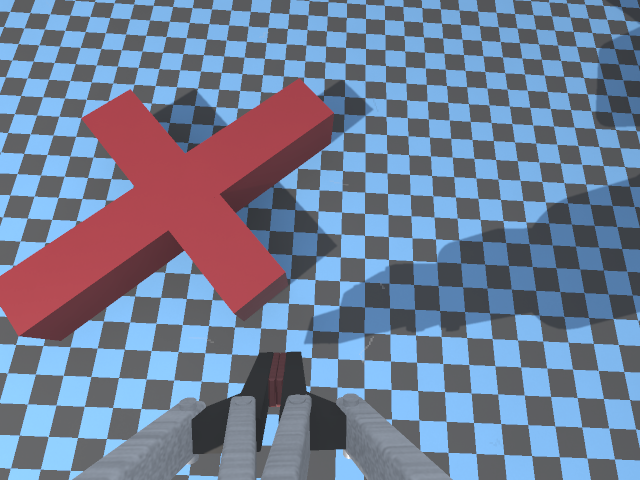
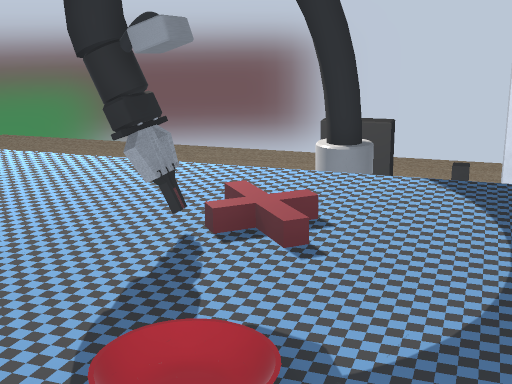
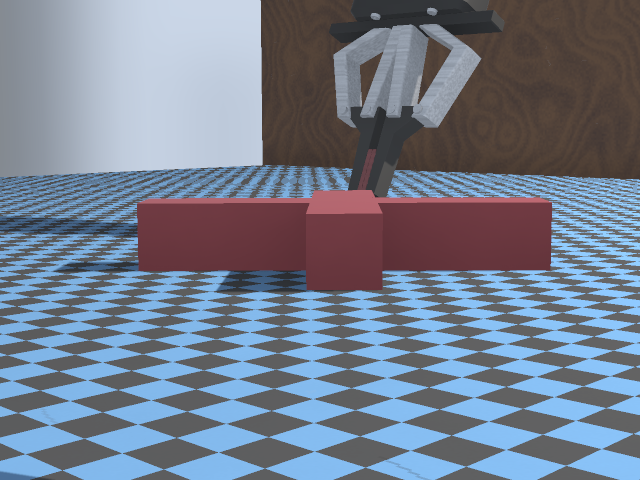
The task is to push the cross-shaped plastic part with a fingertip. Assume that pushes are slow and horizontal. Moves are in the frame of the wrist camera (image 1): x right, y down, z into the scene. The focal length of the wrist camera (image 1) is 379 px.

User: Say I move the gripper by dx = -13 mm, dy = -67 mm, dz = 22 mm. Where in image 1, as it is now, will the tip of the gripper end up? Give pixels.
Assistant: (256, 198)

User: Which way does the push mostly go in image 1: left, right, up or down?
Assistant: up

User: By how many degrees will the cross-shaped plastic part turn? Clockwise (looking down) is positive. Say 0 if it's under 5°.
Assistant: -26
